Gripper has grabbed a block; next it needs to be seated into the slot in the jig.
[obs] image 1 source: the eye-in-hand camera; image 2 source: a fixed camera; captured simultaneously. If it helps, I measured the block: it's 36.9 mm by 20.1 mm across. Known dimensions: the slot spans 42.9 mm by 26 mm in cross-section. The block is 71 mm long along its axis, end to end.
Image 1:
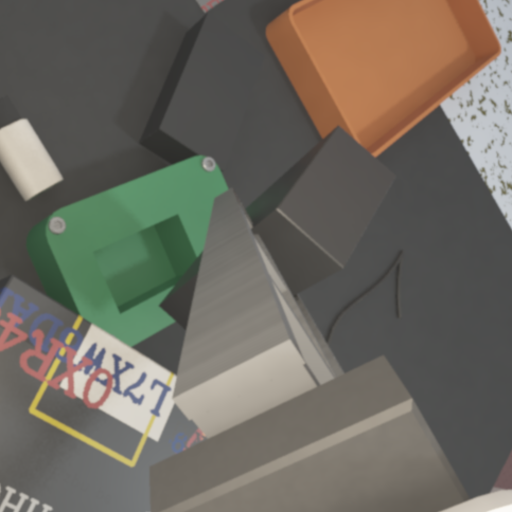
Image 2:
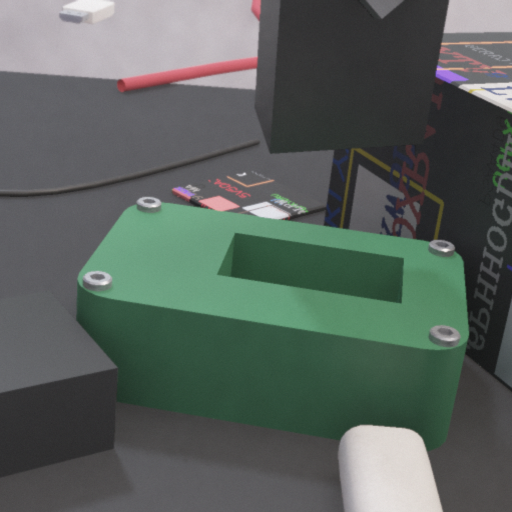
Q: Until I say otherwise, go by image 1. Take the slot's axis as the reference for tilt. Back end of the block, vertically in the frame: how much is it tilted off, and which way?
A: 15°, up

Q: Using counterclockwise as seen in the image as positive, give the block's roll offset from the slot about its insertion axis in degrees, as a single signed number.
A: 20

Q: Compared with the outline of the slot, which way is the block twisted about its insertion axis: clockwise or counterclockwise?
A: It's twisted counterclockwise.

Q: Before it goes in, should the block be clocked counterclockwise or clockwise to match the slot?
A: clockwise

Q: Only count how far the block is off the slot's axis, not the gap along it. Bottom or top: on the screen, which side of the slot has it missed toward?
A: bottom

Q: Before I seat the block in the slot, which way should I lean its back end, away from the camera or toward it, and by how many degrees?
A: Away from the camera, by 3 degrees.

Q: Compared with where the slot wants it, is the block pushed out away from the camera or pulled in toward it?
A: Pushed out

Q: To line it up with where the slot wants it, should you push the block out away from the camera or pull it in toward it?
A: Pull in

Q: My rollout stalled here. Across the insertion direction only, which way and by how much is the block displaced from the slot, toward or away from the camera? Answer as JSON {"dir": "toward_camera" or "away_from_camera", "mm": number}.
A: {"dir": "away_from_camera", "mm": 2.8}
